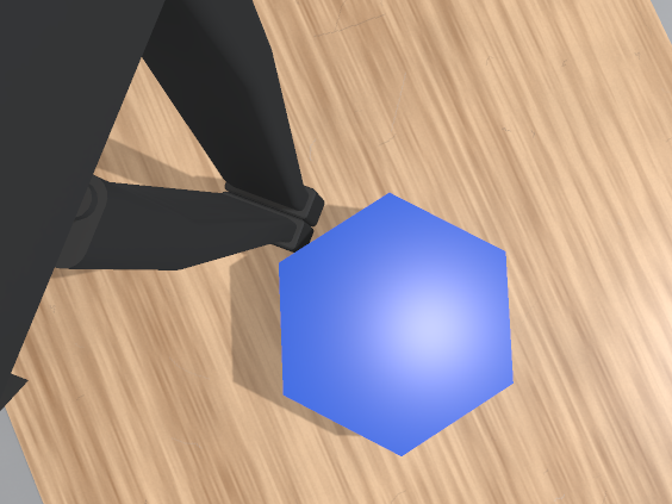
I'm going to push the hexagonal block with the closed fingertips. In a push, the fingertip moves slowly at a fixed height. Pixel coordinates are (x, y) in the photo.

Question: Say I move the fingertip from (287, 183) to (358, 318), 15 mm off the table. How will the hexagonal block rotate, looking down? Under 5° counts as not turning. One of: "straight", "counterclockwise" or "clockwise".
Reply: counterclockwise
